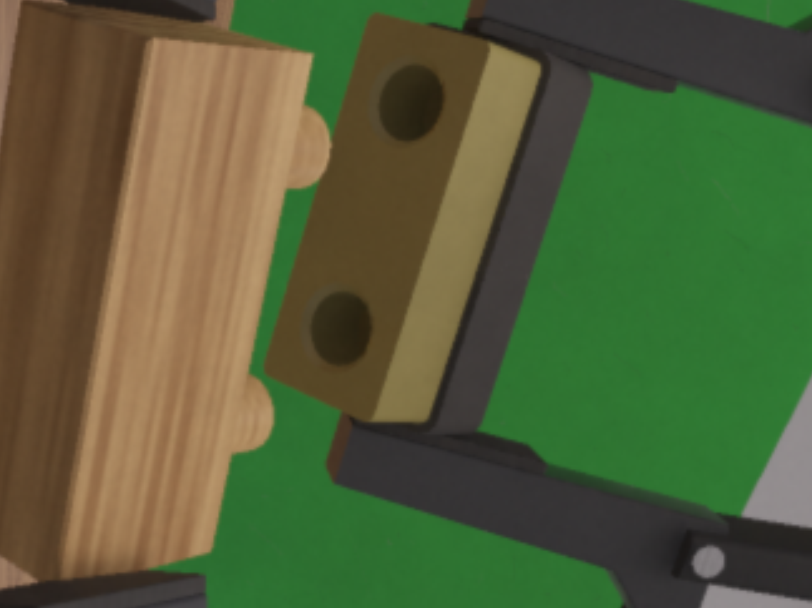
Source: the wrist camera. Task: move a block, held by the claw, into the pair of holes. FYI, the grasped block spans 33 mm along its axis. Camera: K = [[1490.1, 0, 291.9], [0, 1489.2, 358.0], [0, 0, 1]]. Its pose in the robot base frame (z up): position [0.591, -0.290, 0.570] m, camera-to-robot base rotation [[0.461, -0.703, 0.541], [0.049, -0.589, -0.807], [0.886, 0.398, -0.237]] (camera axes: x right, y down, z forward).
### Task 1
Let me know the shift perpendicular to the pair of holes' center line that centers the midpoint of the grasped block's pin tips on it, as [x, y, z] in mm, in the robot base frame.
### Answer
[7.8, 2.1, -10.7]
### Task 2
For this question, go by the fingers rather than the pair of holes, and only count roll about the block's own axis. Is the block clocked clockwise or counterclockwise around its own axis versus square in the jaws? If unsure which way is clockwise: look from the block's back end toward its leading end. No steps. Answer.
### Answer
clockwise
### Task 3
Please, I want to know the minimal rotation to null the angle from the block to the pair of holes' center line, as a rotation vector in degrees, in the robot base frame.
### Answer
[1, -3, -7]
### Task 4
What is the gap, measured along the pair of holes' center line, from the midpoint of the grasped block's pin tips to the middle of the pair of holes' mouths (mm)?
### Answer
29 mm
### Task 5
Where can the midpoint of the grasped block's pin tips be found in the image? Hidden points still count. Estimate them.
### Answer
(273, 282)
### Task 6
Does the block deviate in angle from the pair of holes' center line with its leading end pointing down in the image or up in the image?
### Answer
up
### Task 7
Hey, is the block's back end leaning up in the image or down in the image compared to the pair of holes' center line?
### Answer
down
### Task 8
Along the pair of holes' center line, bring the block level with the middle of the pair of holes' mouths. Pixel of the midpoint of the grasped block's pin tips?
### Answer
(419, 301)
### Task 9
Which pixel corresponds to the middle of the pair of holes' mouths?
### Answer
(370, 216)
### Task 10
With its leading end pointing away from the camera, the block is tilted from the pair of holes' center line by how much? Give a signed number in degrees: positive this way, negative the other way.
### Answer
-1
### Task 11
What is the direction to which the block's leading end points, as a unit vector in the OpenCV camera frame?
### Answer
[0.64, -0.09, 0.76]
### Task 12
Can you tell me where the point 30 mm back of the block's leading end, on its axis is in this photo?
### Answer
(62, 299)
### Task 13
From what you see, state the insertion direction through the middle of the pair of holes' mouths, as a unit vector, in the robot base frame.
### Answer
[0.68, -0.63, 0.38]
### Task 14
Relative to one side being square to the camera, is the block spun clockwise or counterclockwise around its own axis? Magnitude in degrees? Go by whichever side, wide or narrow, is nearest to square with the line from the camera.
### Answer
clockwise, 21°
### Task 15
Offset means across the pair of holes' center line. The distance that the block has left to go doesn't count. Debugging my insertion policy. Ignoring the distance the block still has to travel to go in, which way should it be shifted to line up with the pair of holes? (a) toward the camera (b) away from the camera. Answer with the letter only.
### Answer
b
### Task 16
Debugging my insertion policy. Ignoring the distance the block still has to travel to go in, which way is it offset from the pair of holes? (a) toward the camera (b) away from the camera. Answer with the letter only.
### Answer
a
